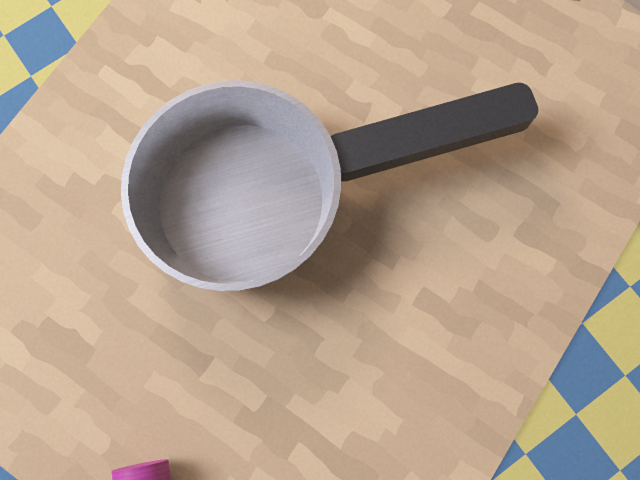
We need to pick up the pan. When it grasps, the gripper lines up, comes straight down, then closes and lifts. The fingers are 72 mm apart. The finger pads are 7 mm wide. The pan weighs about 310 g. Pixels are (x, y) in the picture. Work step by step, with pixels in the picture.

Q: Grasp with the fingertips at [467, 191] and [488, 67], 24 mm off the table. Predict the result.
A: Way in: clear.
The fingers overlap it by 10 mm from their tips.
Width at the pads: 28 mm
Once gripped, the pads press on it about 25° from head-on.
Weight: about 310 g
Center of mass: [256, 190], 123 mm horizontally from the middle of where it's gripped
That's more twist than the pads can resist.
Answer: It swings in the fingers, since they grip too far from its center of mass.
